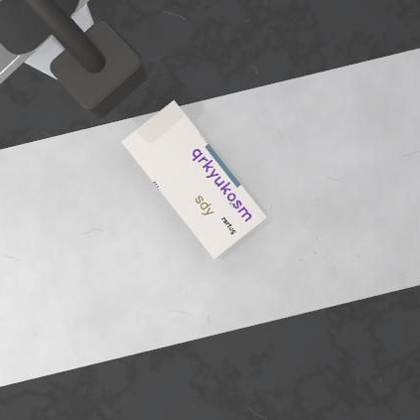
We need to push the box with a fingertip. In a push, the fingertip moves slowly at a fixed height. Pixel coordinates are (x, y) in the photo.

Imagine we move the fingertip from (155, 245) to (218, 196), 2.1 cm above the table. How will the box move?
It slides, and turns counterclockwise by about 20° (seen from above).

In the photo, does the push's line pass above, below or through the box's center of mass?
Below it

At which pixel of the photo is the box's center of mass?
(194, 181)

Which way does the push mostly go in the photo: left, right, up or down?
right
